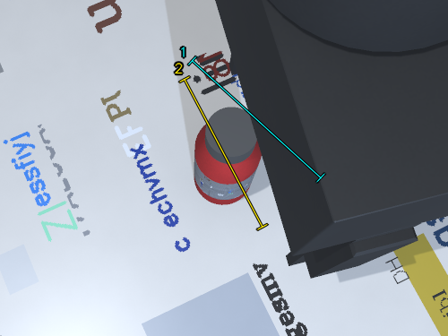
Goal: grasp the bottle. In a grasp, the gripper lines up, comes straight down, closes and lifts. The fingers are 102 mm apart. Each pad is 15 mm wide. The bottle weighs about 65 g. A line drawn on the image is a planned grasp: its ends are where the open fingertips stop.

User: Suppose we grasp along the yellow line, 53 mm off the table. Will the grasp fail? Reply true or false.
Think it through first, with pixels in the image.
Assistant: Open fingertips: (184, 79) and (262, 226)
Way in: clear.
The fingers overlap it by 36 mm from their tips.
Width at the pads: 38 mm
Once gripped, the pads press on it head-on.
Weight: about 65 g
Center of mass: (226, 159), 2 mm horizontally from the middle of where it's gripped
The pads can hold that.
Answer: false
